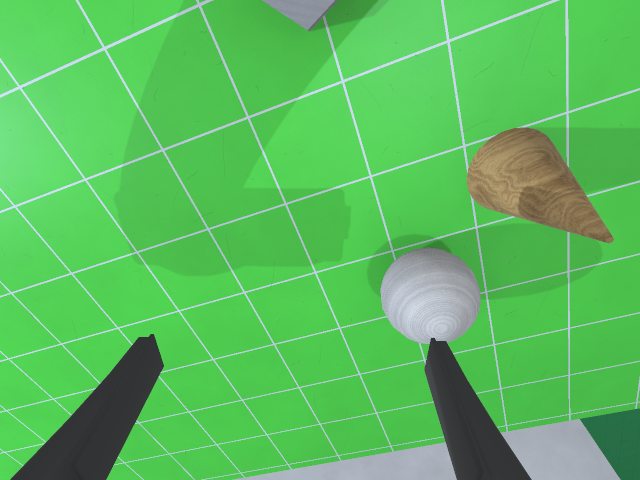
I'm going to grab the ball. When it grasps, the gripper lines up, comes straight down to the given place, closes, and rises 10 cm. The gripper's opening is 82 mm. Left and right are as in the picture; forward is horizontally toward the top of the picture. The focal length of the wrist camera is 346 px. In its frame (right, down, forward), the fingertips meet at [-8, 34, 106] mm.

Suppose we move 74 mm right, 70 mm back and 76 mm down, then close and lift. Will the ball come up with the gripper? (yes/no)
no

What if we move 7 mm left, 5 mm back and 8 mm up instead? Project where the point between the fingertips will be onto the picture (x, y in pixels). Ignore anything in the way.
[267, 386]

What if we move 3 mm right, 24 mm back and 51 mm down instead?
[311, 304]
